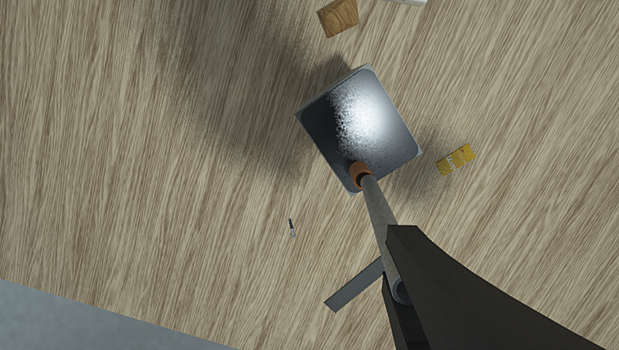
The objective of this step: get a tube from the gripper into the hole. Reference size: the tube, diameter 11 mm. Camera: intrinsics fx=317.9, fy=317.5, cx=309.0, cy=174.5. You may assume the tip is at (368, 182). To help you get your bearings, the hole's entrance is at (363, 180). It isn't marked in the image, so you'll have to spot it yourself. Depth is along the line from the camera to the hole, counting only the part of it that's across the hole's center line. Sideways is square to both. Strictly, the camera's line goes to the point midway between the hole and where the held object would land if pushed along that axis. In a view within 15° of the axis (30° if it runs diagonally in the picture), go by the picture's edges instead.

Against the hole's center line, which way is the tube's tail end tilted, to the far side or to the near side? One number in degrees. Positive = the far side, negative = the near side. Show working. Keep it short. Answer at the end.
Tip at (368, 182)
50 mm back along its center line: (377, 206)
If it were straight, that would be at (383, 210)
The difference has a component of 6.2 px to the near side
At about 1.75 px/mm, that's 6.2 / 1.75 = 3.5 mm
Its tail end leans asin(3.5 / 50) = 4° that way, so its tip points to the far side
Answer: -4
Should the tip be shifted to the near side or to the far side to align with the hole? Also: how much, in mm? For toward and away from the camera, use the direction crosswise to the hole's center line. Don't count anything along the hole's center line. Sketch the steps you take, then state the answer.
Tip at (368, 182), hole at (363, 180)
Gap along the axis ≈ 5.7 mm
Pushed straight in, it lands at (367, 180)
Its miss has a component of 1.5 px to the far side
Scale that way ≈ 1.36 px/mm
Offset = 1.5 / 1.36 = 1.1 mm
Answer: Near side, 1.1 mm
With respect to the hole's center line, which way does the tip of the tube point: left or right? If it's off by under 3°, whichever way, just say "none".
none
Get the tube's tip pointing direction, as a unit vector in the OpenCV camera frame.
[0.08, -0.23, 0.97]
